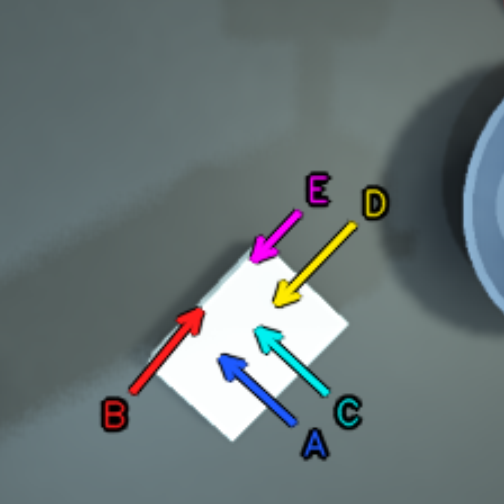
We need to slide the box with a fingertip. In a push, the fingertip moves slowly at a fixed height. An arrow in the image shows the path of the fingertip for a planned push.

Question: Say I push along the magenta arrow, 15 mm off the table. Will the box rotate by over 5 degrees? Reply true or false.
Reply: true
